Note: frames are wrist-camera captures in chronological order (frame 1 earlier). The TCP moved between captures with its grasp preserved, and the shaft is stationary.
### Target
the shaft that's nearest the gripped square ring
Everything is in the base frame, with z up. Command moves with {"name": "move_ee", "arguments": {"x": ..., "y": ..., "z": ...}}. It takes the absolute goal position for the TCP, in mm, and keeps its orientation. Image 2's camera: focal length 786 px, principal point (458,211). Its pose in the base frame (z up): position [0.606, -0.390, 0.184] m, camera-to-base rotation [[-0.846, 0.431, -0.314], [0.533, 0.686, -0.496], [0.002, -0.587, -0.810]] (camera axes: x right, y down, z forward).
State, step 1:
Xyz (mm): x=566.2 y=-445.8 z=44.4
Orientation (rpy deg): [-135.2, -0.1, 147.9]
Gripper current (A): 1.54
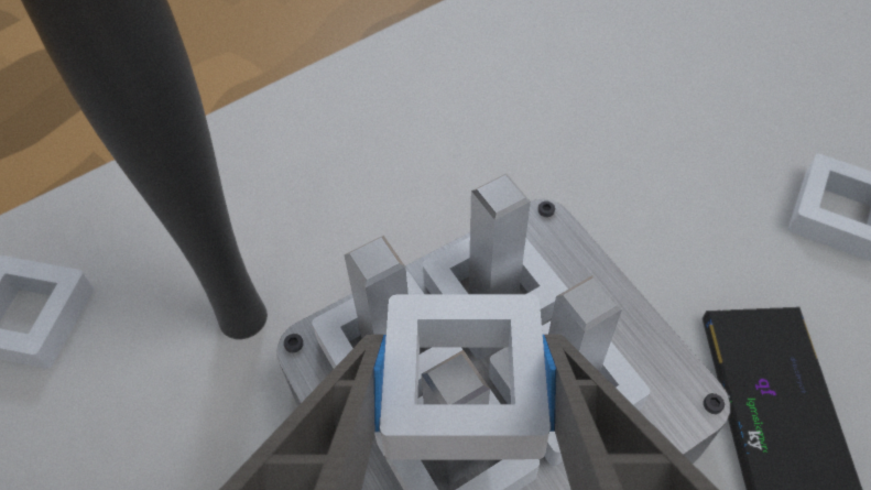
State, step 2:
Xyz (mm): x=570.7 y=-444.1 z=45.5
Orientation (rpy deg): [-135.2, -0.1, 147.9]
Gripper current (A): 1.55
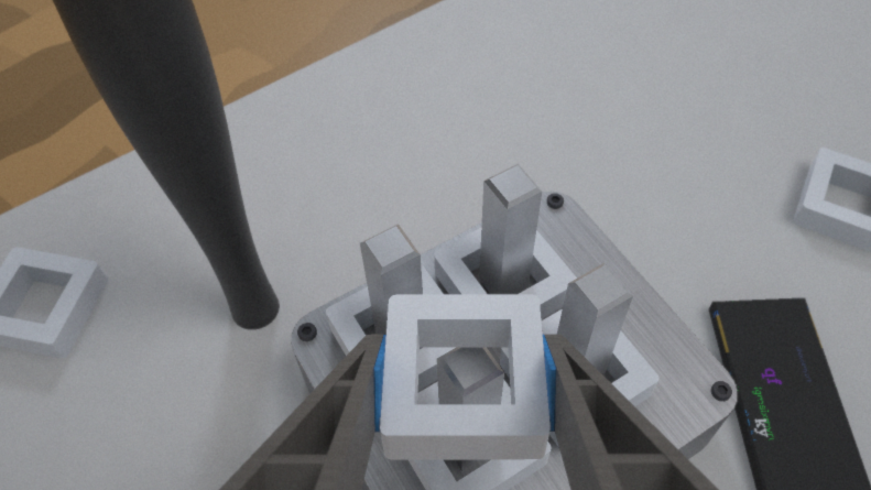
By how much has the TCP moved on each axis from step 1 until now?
x=4.5 y=1.7 z=1.1
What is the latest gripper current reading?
1.55 A
